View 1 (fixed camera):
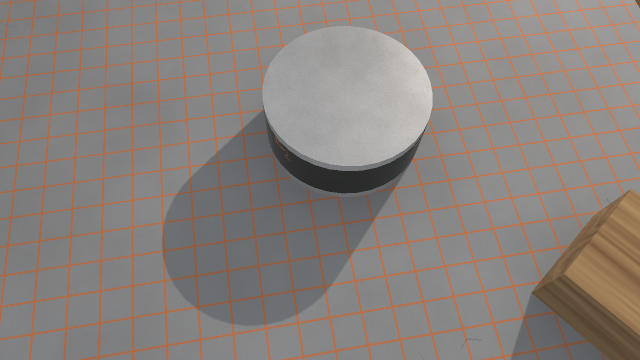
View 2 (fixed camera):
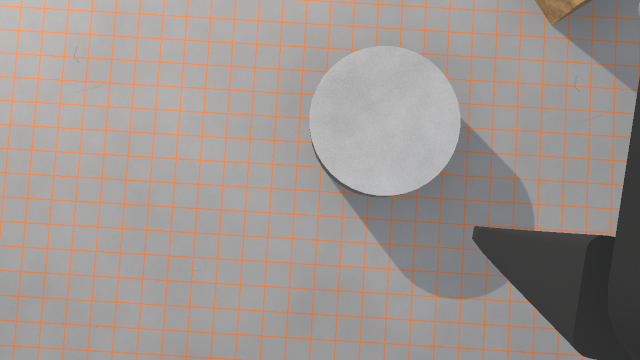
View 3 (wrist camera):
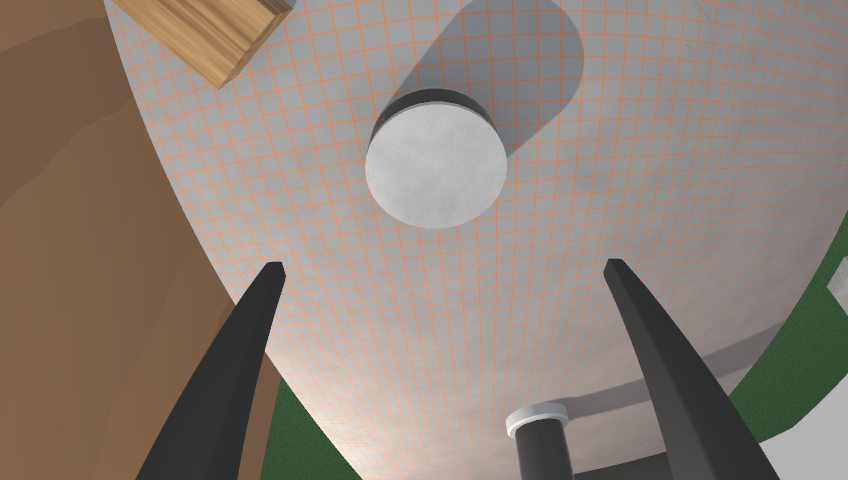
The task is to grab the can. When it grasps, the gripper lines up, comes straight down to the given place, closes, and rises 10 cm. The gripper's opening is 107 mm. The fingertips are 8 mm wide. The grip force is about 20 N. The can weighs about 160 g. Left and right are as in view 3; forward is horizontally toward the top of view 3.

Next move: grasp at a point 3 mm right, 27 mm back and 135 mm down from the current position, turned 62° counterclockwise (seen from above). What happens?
It's held firmly, and lifts cleanly.
